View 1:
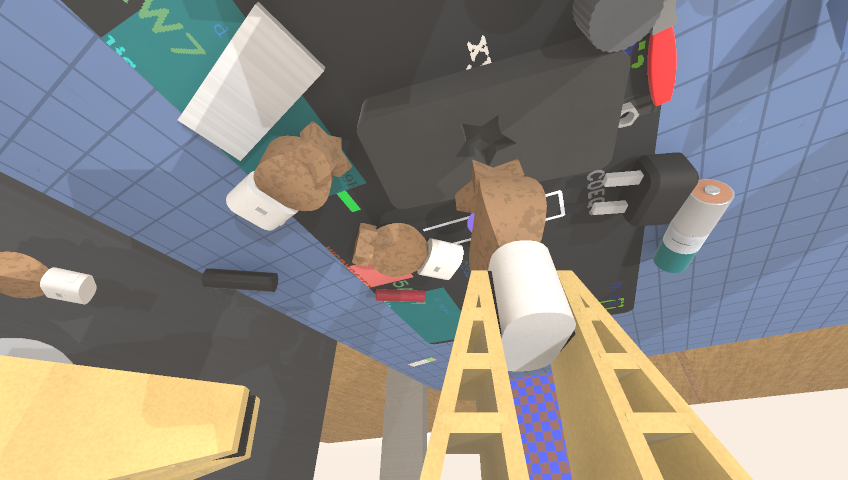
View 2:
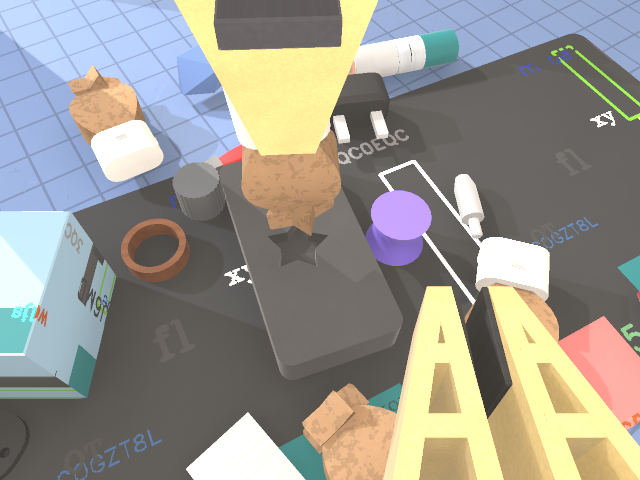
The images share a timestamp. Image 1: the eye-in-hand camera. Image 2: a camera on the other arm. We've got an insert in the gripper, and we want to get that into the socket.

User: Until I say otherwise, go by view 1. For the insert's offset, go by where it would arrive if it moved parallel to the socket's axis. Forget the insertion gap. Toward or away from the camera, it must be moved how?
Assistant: Toward the camera
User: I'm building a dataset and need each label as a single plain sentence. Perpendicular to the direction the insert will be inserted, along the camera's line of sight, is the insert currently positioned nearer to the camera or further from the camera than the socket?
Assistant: It is positioned further from the camera.
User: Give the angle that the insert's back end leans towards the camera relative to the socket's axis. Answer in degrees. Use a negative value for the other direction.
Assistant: +4.6
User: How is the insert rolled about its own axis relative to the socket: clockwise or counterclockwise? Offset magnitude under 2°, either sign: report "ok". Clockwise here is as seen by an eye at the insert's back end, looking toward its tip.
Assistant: clockwise
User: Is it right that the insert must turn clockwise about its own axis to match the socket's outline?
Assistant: no
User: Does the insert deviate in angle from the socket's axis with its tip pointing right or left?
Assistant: left
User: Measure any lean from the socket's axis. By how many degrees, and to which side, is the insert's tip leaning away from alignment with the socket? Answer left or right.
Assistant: 2.0 degrees, left
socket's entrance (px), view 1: (484, 142)
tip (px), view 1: (490, 184)
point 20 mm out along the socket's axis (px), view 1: (489, 169)
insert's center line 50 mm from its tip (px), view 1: (515, 283)
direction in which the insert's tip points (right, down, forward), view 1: [-0.01, -0.71, 0.70]
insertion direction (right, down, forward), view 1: [0.00, -0.77, 0.64]
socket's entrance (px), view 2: (297, 244)
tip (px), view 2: (298, 210)
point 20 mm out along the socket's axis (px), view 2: (296, 220)
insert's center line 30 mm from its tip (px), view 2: (290, 163)
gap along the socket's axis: 27.9 mm
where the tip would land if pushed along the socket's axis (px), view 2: (300, 245)
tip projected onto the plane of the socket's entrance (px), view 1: (482, 143)
